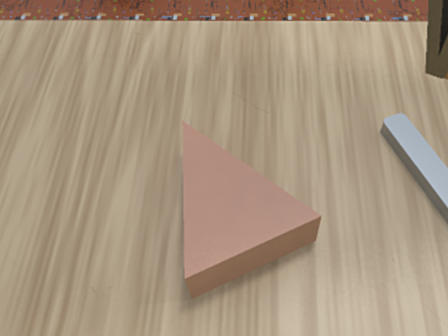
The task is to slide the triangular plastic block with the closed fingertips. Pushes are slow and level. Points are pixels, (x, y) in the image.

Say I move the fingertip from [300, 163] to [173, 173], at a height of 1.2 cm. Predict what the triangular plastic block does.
It slides, and turns counterclockwise by about 35° (seen from above).
